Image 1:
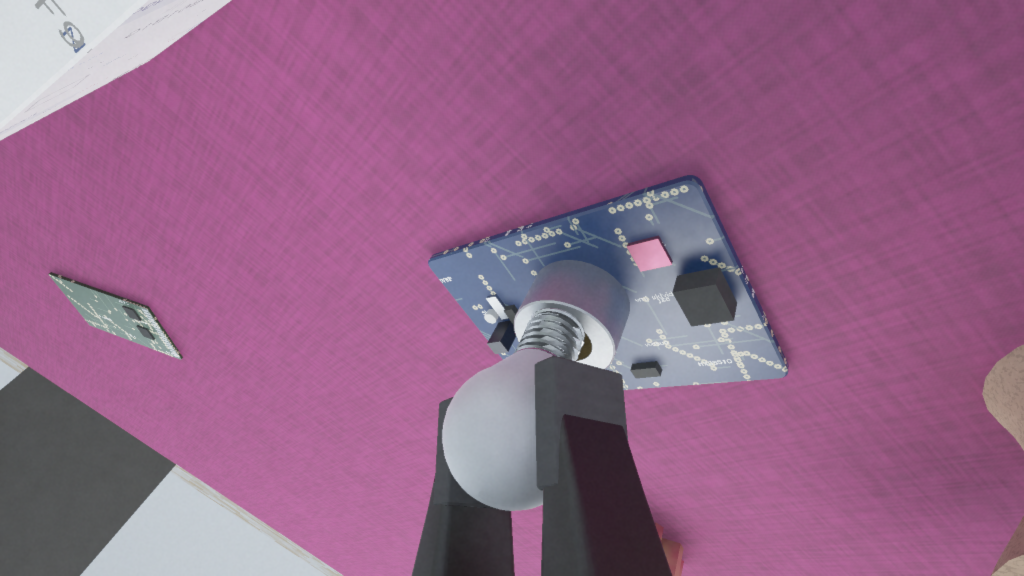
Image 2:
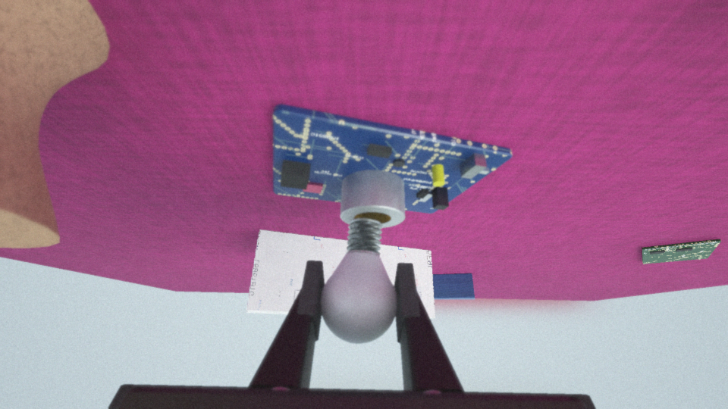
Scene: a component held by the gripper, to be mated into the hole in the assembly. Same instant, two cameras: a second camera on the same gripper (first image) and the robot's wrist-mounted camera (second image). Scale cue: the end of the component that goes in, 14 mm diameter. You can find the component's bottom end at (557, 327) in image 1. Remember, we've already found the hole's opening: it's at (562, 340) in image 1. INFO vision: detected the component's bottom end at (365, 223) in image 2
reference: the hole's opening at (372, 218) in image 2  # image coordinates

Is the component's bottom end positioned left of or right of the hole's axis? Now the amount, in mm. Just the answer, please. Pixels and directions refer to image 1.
2.3 mm left
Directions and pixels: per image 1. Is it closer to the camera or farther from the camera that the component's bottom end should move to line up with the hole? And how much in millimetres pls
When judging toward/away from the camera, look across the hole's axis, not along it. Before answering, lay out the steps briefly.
Image 1: leading end at (557, 327), hole at (562, 340)
Image 2: leading end at (365, 223), hole at (372, 218)
Let g be the gap along the axis, d the offset away from image 1's camera, and s the offset to the right in image 1
s ≈ -2.3 mm
In image 1 it looks -2.2 mm out along the axis: 0.79 g + 0.62 d + 0.01 s = -2.2
In image 2 it looks -2.8 mm across the axis (right is positive): 0.89 d - 0.45 s = -2.8
Solving: g = 0.6 mm, d = -4.3 mm
Answer: 4.3 mm farther
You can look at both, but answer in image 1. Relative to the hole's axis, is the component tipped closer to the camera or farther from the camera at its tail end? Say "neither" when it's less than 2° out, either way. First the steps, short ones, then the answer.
If it were straight, the component would be seen about 51° from end-on
It's seen about 48° from end-on
Its tail end leans 51 - 48 = 3° closer to the camera, so its leading end points farther from the camera
Answer: Closer
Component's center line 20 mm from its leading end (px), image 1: (531, 392)
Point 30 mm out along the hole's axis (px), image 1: (517, 444)
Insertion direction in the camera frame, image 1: [0.37, -0.67, 0.64]
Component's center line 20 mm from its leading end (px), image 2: (361, 272)
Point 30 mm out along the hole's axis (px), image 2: (371, 296)
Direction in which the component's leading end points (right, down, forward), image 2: [0.08, -0.92, 0.38]
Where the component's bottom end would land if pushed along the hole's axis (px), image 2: (365, 221)
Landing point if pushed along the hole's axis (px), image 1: (558, 326)
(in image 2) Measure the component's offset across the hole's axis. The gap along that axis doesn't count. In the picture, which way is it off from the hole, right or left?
left
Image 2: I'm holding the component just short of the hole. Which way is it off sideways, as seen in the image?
Left.
